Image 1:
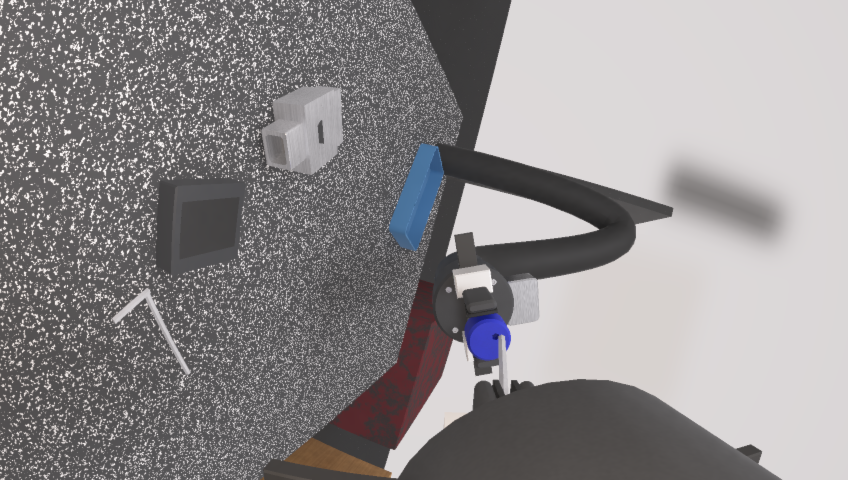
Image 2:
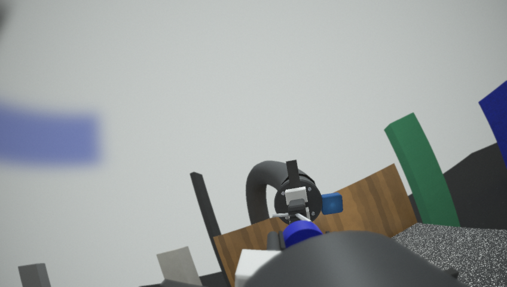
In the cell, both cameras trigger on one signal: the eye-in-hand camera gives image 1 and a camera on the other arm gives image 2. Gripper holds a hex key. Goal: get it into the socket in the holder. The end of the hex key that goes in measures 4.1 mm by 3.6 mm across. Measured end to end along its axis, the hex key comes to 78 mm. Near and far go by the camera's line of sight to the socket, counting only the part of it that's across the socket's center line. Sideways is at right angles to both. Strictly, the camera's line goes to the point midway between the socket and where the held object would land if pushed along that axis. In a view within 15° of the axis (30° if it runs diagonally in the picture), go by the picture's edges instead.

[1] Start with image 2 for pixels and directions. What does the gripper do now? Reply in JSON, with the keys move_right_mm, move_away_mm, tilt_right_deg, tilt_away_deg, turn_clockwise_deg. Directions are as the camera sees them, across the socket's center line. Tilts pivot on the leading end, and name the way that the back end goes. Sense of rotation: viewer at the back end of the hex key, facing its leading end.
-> {"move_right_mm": -6.8, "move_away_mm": -3.9, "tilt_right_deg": 5, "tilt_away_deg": -8, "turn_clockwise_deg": -4}
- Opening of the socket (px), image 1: [495, 336]
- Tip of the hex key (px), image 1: [501, 338]
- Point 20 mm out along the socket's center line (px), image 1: [501, 349]
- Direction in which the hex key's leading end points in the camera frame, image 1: [0.18, -0.12, 0.98]
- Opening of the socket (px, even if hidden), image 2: [304, 233]
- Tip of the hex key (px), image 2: [309, 223]
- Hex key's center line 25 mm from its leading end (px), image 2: [304, 219]
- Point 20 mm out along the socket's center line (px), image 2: [300, 224]
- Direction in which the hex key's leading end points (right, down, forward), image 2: [-0.06, -0.22, -0.97]
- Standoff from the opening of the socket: 23 mm
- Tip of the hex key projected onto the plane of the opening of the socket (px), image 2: [316, 232]
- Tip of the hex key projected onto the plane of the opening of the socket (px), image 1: [494, 324]
